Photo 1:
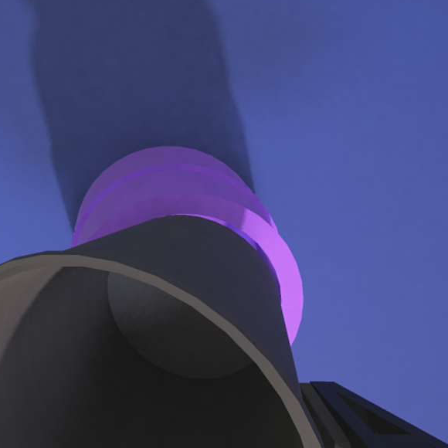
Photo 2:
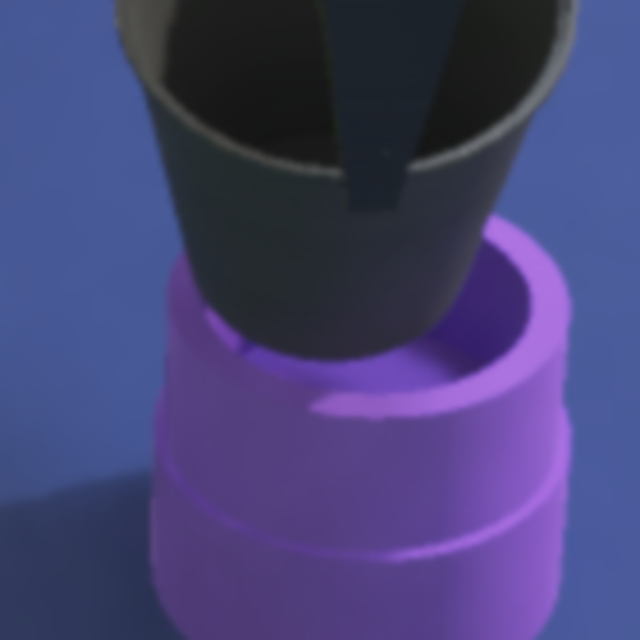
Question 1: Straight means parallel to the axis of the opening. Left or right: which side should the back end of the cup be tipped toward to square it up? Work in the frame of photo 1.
Right
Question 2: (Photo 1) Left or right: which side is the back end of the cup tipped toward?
Left
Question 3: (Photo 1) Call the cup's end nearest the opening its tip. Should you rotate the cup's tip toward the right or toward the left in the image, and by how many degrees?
Toward the left, 19°
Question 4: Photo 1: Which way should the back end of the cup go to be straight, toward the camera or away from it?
Away from the camera, by 7°.
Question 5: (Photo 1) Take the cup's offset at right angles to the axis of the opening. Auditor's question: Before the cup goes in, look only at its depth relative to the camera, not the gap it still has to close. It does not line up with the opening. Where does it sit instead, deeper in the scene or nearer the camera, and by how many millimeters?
Nearer the camera, 7 mm
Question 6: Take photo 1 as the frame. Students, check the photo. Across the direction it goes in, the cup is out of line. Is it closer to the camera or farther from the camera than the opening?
Closer
